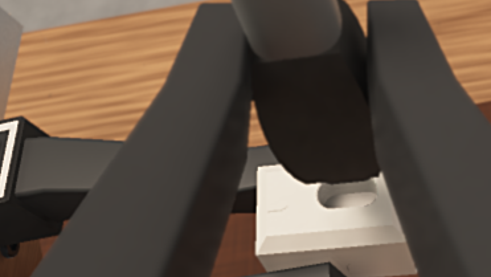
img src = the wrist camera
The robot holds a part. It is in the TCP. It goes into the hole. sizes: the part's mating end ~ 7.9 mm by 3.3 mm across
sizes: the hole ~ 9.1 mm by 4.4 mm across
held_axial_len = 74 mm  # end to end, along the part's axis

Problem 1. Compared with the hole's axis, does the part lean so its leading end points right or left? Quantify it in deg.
0°

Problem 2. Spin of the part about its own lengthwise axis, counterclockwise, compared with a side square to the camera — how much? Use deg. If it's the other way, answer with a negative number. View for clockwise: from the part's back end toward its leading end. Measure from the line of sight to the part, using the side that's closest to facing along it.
-16

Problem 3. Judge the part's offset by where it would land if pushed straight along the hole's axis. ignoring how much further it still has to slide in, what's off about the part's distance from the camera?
it's too close

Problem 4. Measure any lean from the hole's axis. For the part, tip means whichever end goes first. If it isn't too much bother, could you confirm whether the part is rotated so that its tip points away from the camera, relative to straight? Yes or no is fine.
No

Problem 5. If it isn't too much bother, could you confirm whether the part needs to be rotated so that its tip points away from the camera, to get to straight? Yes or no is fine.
Yes

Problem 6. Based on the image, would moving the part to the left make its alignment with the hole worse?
No

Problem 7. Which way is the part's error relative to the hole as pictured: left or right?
Right
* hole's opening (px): [347, 192]
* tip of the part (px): [348, 172]
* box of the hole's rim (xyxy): [317, 176, 377, 208]
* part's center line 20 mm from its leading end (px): [321, 99]
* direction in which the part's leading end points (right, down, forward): [0.19, 0.65, 0.74]
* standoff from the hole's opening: 8.6 mm
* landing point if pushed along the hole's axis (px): [356, 196]
